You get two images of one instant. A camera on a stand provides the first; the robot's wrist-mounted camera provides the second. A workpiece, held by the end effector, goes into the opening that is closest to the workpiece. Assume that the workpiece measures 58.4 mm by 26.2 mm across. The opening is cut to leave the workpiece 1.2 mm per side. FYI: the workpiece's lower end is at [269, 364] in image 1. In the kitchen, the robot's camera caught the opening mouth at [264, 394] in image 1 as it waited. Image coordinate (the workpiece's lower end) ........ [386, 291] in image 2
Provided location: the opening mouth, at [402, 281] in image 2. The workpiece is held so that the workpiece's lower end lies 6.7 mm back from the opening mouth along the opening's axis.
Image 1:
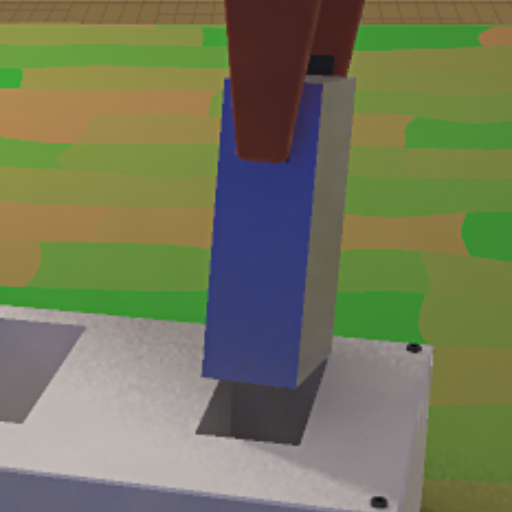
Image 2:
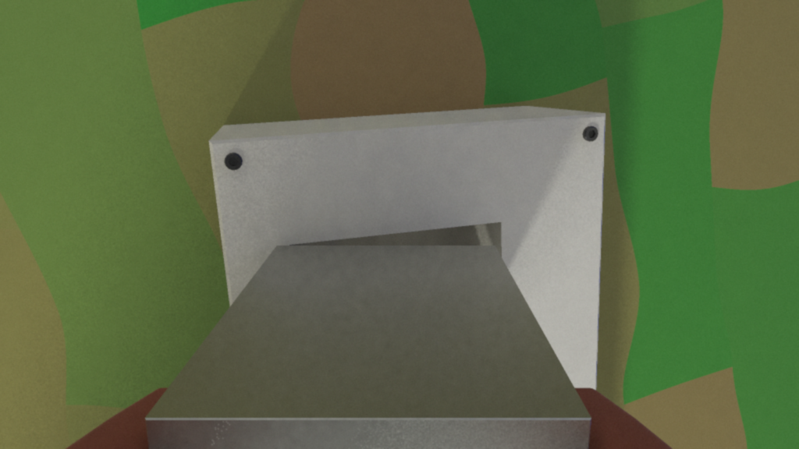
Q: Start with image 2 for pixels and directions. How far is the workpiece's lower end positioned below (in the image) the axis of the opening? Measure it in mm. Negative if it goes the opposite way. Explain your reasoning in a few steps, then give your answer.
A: Leading end at [386, 291], opening at [402, 281]
Gap along the axis ≈ 6.7 mm
Pushed straight in, it lands at [381, 283]
Its miss has a component of 0.7 px toward the bottom of the picture
Scale that way ≈ 3.32 px/mm
Offset = 0.7 / 3.32 = 0.2 mm
Answer: 0.2
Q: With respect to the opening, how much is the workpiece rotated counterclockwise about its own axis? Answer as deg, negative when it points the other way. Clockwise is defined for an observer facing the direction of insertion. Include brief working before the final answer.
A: Across its leading end, its midline runs from [279, 291] to [493, 291]
Matched to the opening, that would run from [279, 296] to [493, 286]
So it's rolled about 3° clockwise
Answer: -3
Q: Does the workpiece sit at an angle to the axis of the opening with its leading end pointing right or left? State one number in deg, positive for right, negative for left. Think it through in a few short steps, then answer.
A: Leading end at [386, 291]
50 mm back along its center line: [378, 384]
If it were straight, that would be at [437, 380]
The difference has a component of 57.5 px left
At about 5.13 px/mm, that's 57.5 / 5.13 = 11.2 mm
Its rear end leans asin(11.2 / 50) = 13° that way, so its leading end points right
Answer: 13
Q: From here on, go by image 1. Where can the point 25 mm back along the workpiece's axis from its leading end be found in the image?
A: [276, 279]
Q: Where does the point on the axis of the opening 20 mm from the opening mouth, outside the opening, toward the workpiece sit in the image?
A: [267, 330]
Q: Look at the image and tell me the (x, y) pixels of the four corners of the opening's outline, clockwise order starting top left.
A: [233, 348], [328, 357], [299, 446], [194, 434]
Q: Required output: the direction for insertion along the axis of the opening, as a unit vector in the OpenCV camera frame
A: [0.04, 0.92, 0.39]
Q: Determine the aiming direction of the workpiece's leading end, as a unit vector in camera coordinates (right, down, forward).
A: [-0.04, 0.98, 0.19]
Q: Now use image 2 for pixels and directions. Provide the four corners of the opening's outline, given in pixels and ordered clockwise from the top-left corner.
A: [289, 244], [501, 221], [502, 313], [299, 342]
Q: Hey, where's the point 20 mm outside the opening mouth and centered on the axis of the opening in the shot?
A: [419, 306]
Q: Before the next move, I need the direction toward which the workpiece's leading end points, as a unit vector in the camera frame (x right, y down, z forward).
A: [0.00, -0.23, 0.97]
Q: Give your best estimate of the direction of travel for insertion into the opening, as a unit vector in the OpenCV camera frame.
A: [-0.22, -0.22, 0.95]
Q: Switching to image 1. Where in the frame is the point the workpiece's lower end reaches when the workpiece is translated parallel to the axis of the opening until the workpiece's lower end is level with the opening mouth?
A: [268, 385]
